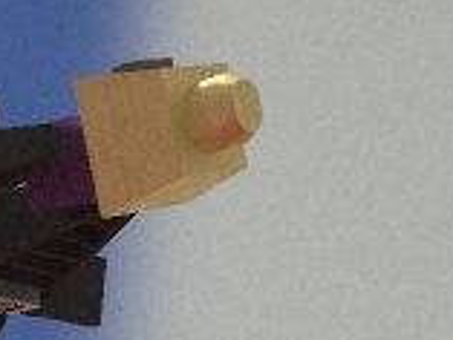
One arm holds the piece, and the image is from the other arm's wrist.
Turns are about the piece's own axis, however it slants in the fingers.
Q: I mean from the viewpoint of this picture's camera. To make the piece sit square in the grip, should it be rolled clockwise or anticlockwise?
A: Clockwise

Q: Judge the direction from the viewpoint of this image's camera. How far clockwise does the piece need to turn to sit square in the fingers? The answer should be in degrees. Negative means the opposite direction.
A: 22

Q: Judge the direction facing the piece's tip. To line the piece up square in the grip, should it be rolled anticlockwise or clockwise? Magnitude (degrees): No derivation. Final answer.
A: Clockwise, 22°

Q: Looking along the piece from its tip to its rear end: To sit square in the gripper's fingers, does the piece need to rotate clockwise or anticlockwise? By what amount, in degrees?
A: Clockwise, 22°
